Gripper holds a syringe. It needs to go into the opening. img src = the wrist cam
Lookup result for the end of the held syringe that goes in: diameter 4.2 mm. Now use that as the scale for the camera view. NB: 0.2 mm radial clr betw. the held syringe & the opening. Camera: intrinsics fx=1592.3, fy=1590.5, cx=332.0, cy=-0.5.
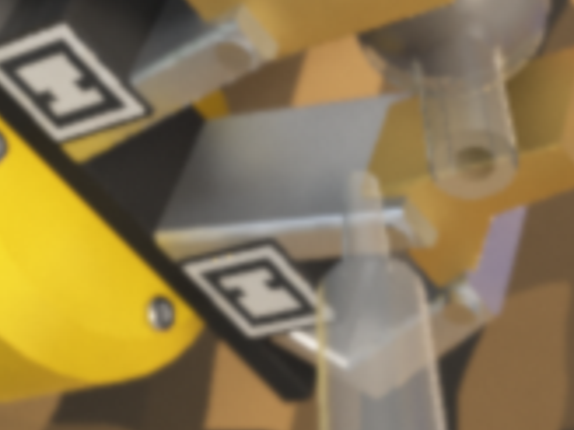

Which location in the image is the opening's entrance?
(473, 164)

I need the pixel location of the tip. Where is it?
(360, 186)

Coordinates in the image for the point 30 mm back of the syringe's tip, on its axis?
(377, 378)

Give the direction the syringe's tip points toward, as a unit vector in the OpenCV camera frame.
[-0.03, -0.39, 0.92]

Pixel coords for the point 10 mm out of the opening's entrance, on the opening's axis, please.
(483, 227)

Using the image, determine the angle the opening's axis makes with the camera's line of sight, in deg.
38°

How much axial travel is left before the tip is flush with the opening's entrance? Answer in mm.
11.0 mm

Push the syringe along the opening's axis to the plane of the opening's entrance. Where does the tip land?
(355, 118)

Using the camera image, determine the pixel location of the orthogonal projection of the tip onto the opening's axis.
(484, 234)

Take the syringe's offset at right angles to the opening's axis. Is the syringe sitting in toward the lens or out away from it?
in

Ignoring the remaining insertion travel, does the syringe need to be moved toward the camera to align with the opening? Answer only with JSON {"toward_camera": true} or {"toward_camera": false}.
{"toward_camera": false}

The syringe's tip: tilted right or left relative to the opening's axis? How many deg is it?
Left, 1°

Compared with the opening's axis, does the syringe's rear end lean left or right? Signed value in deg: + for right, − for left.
1

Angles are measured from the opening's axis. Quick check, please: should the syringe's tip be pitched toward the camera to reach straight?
Yes

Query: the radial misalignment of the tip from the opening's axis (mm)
13.6 mm
